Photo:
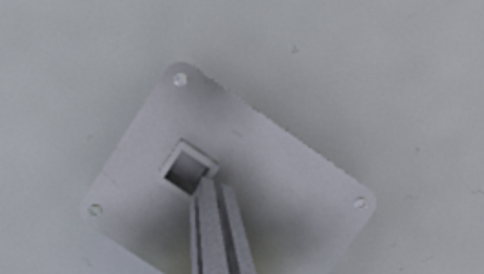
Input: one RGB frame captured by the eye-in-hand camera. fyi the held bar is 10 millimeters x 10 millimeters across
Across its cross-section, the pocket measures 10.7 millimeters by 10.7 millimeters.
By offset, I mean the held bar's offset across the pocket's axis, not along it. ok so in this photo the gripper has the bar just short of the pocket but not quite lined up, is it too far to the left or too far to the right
too far to the right
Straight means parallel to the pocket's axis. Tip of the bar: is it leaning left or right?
Left.
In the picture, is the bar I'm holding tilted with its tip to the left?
Yes
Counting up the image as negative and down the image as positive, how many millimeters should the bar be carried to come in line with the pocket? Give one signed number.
-5.8 mm
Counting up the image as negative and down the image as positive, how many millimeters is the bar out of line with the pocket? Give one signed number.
+5.8 mm
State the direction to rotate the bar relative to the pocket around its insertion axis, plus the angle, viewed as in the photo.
clockwise, 13.5°
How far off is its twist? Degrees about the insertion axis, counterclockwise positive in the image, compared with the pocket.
+13.5
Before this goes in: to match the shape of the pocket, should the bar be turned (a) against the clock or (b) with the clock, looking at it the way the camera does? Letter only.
b
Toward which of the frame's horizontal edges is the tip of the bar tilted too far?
Toward the top edge
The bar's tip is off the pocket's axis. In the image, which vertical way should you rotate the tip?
Down
